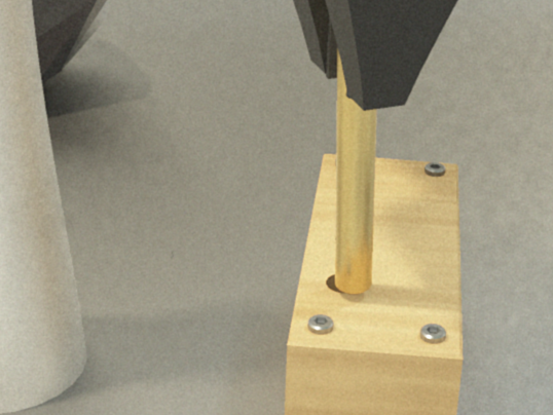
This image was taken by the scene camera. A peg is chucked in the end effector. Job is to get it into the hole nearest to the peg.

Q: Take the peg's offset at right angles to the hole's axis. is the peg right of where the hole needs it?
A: yes
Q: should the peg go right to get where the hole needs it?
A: no
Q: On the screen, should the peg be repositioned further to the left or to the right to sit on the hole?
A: It should be repositioned further to the left.
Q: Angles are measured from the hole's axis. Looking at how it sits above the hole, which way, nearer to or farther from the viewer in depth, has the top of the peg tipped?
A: Toward the viewer
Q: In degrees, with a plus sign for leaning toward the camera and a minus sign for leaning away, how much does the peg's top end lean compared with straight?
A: +5°
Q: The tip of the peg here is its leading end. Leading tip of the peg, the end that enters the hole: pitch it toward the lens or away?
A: Toward the lens
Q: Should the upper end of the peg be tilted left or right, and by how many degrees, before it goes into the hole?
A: Right, 2 degrees
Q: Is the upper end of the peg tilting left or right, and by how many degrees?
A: Left, 2 degrees
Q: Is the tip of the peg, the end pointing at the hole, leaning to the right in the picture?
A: Yes
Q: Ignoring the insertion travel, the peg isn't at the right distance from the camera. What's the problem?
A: It's too close to the camera.
